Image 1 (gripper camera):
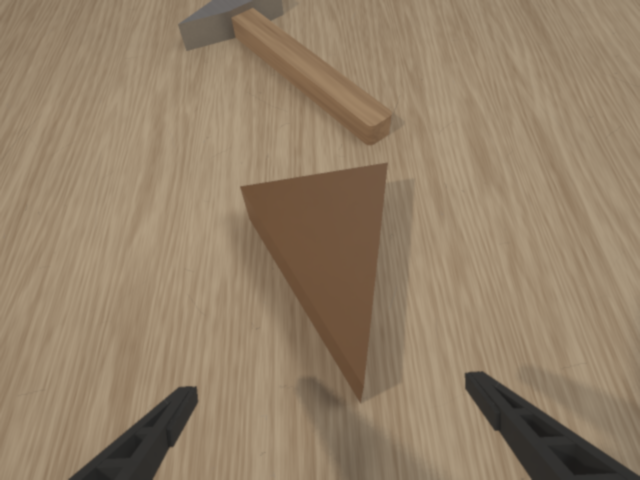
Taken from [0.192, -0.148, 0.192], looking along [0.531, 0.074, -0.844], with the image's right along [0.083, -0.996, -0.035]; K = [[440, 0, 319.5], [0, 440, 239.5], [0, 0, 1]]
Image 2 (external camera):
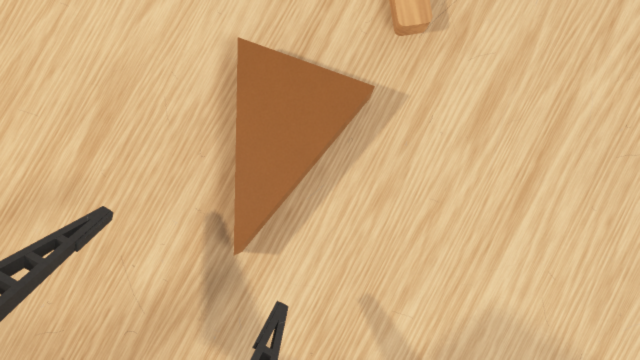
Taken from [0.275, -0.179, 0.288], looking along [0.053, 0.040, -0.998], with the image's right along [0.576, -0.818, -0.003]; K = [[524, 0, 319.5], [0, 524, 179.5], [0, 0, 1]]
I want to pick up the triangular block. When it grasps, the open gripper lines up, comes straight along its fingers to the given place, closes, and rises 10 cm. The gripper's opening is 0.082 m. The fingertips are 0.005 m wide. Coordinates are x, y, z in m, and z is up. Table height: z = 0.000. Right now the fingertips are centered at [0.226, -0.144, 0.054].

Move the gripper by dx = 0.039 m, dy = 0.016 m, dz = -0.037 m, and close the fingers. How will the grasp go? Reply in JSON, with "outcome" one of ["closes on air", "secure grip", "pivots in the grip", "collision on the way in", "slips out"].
{"outcome": "secure grip"}

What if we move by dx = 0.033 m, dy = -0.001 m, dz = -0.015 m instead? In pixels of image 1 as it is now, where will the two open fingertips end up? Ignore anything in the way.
[230, 314] and [448, 303]

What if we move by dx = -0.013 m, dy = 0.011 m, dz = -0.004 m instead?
[156, 439] and [428, 426]

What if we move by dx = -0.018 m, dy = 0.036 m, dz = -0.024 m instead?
[102, 456] and [344, 444]

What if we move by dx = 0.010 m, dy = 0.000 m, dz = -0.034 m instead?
[227, 388] and [440, 377]

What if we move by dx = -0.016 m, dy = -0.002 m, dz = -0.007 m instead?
[199, 454] and [471, 441]

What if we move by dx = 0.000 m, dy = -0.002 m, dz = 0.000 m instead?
[203, 394] and [470, 380]
